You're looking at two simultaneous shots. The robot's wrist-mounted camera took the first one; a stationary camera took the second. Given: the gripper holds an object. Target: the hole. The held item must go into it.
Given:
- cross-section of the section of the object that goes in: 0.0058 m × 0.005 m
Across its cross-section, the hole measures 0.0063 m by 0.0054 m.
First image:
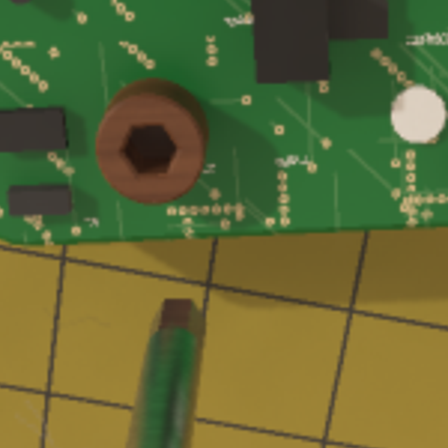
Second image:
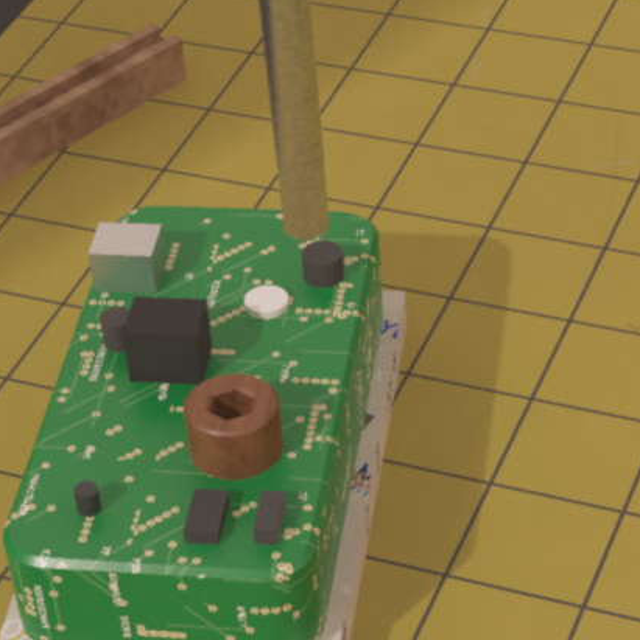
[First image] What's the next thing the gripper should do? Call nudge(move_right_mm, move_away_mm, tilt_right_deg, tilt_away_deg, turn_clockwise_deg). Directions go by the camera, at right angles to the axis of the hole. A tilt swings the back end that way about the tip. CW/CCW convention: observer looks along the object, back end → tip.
nudge(-7.4, -9.1, 0, 1, -3)
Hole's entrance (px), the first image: (150, 151)
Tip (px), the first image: (179, 321)
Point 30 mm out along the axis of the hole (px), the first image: (125, 234)
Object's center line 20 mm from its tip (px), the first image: (167, 391)
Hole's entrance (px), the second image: (231, 402)
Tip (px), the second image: (307, 229)
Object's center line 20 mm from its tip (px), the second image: (293, 88)
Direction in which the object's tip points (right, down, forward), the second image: [0.08, 0.73, 0.67]
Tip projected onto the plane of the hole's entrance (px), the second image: (319, 386)
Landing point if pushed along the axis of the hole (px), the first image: (194, 244)
